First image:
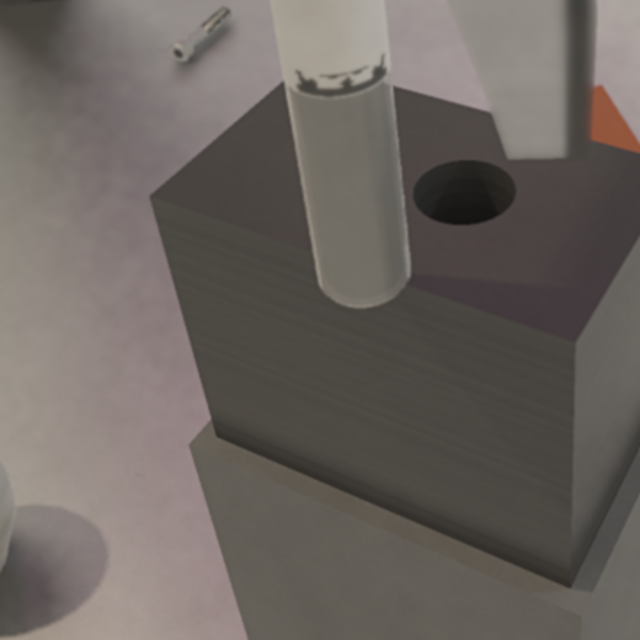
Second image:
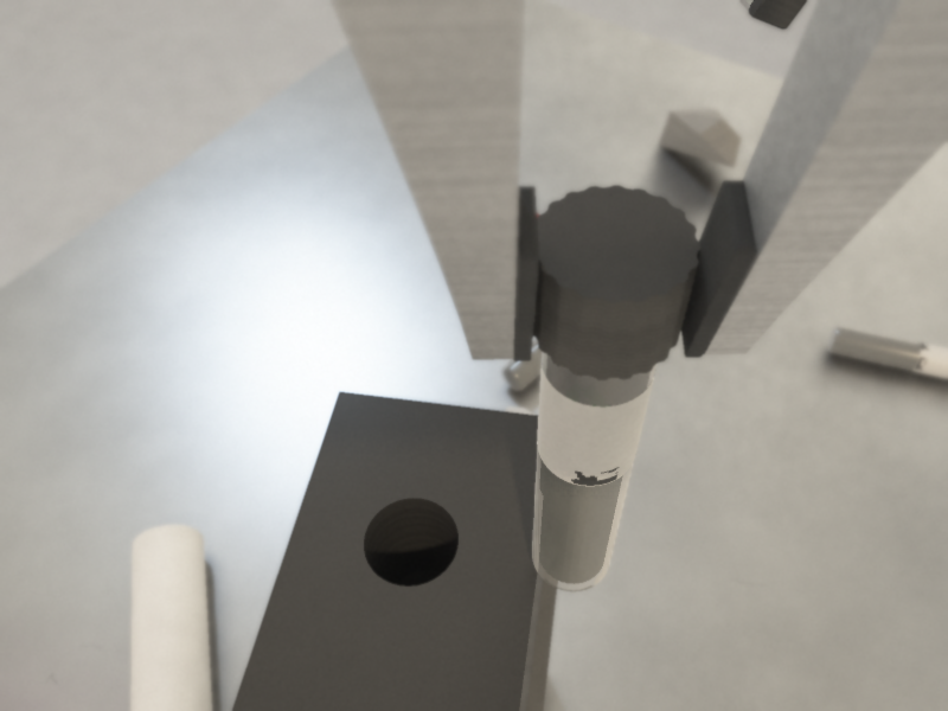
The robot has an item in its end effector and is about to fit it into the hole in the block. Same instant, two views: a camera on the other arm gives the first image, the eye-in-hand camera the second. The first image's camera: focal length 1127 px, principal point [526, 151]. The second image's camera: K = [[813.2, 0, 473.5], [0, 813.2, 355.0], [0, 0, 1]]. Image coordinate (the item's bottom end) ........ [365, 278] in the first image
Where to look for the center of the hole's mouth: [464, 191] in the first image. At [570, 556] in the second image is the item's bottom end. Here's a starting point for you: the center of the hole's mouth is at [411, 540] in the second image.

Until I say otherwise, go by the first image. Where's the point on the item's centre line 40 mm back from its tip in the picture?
[330, 22]

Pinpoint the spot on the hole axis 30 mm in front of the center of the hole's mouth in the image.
[454, 23]

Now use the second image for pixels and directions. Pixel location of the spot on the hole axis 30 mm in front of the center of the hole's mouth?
[390, 445]

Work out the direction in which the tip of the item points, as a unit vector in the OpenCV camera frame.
[0.03, 0.62, 0.79]

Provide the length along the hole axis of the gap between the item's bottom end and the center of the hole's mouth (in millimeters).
4.4 mm

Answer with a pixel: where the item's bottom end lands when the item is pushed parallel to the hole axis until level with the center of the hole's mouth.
[569, 567]

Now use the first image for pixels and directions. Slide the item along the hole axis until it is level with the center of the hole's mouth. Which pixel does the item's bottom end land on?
[368, 301]

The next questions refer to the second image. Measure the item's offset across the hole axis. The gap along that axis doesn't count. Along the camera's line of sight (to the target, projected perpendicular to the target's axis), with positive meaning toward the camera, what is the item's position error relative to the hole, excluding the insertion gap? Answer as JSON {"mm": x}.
{"mm": 6.1}

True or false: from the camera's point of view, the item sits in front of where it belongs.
True

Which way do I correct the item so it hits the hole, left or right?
left
